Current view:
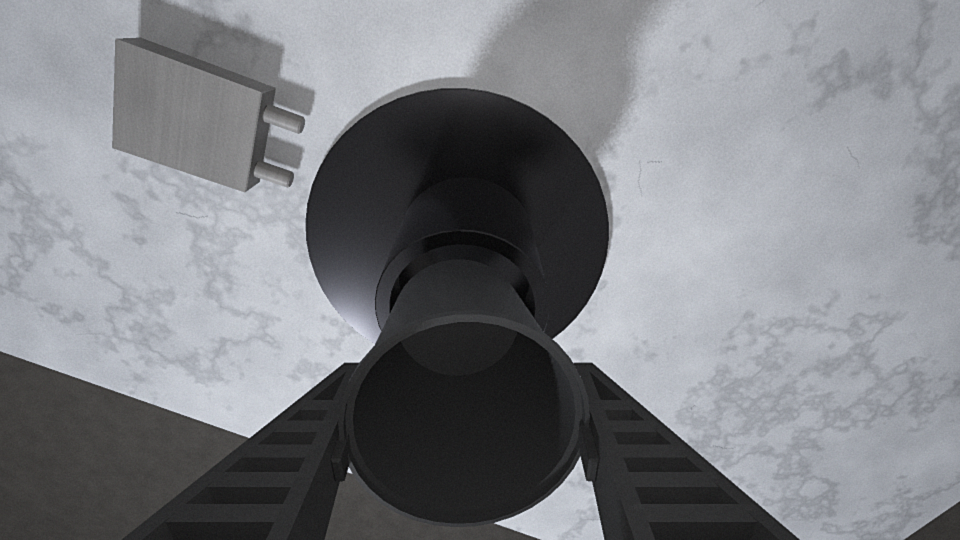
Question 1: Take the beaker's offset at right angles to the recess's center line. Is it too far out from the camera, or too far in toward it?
Too far in toward the camera, 5.1 mm.
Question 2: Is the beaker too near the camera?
Yes
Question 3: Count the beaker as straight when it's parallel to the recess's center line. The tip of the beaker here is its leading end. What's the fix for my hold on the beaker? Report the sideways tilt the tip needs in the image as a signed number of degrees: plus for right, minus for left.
4°
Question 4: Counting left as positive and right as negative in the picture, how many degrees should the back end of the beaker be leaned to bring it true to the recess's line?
4°
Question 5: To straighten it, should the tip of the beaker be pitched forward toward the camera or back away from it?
The tip should be pitched forward toward the camera.
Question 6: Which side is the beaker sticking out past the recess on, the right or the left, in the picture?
left
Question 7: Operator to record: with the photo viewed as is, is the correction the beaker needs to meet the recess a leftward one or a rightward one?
Rightward
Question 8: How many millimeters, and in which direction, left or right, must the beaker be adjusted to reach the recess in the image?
1.1 mm, right
